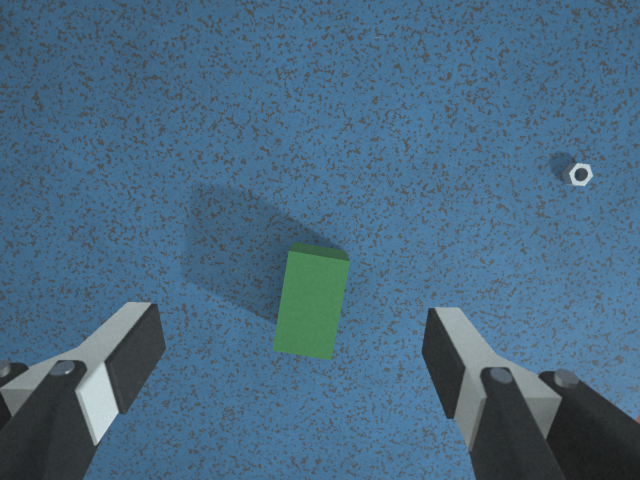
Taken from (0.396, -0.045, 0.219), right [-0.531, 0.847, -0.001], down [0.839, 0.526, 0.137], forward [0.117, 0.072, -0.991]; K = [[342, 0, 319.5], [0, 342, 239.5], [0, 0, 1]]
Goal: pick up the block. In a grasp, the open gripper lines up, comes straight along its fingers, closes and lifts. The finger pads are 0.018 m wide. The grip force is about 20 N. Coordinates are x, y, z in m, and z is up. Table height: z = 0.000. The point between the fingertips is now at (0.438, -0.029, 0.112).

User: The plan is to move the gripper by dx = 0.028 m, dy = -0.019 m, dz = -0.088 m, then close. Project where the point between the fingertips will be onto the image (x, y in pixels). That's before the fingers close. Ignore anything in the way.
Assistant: (253, 291)

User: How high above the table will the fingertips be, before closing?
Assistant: 0.023 m

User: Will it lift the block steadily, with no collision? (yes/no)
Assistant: no

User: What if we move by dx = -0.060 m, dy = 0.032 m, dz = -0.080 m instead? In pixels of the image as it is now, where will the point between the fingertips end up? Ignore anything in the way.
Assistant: (411, 211)

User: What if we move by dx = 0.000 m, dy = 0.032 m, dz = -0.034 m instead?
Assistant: (361, 334)

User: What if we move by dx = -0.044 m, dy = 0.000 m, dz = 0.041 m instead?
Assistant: (396, 226)

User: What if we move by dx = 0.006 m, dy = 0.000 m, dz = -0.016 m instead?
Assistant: (289, 323)
